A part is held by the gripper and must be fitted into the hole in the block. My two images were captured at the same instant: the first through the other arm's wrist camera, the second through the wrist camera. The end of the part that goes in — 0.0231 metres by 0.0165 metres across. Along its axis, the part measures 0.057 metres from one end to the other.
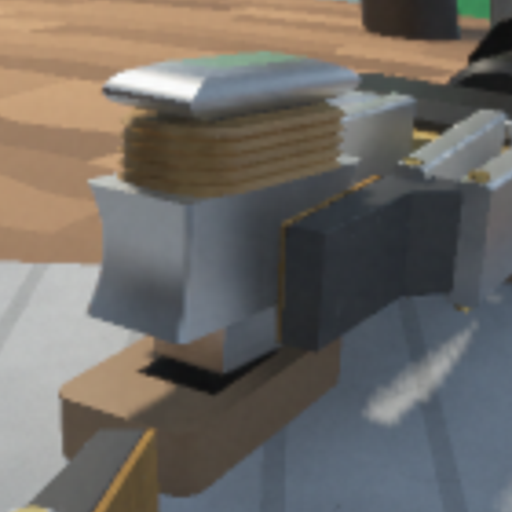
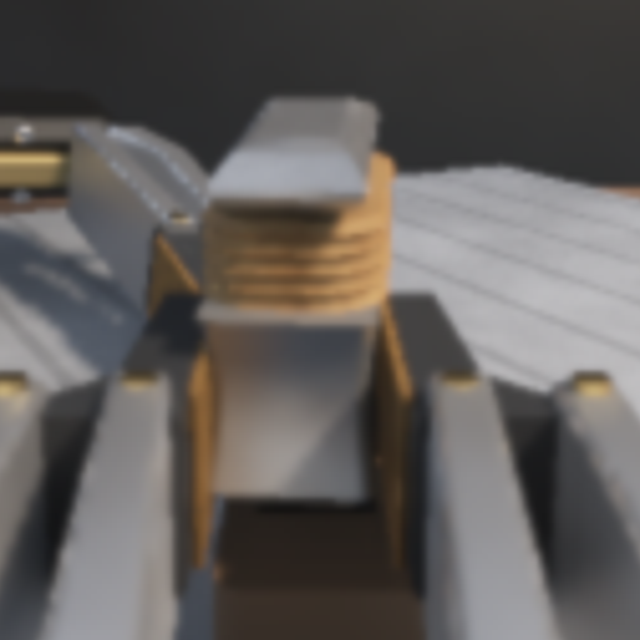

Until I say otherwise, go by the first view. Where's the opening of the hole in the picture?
(209, 361)
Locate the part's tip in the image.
(223, 348)
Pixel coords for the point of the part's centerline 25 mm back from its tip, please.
(230, 225)
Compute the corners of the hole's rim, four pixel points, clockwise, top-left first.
(140, 371), (206, 332), (275, 350), (213, 393)
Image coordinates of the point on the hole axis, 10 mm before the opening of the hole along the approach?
(210, 314)
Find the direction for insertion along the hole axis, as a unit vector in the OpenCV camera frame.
[-0.07, 0.89, 0.44]
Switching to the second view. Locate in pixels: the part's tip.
(305, 471)
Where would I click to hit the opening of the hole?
(315, 477)
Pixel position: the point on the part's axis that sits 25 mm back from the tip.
(305, 324)
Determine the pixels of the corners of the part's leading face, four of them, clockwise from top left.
(265, 437), (357, 441), (351, 508), (247, 504)
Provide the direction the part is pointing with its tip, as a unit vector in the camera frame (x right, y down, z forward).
[0.00, 0.95, 0.31]
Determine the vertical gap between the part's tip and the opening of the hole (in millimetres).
2.2
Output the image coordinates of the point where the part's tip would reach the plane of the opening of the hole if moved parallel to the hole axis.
(305, 484)
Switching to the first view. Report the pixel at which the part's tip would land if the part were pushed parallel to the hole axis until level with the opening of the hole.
(223, 358)
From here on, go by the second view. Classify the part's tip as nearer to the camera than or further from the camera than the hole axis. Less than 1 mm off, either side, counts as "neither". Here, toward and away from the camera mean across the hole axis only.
Nearer
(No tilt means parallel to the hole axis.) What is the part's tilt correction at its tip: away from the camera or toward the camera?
The tip needs 3.1° toward the camera.
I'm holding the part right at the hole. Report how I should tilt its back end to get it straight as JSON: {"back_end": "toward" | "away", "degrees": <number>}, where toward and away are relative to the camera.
{"back_end": "away", "degrees": 3.1}
